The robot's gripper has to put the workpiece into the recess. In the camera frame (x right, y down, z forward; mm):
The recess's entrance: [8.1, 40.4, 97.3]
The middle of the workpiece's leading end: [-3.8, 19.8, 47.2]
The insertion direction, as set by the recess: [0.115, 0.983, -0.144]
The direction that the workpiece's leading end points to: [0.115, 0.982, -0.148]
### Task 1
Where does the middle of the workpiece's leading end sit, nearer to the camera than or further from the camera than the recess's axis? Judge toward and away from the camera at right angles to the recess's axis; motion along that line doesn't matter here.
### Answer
nearer

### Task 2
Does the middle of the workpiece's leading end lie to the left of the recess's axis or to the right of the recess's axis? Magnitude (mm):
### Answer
left, 10 mm

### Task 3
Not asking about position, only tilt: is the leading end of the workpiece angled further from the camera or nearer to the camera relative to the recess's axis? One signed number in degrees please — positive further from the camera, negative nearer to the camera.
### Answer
0
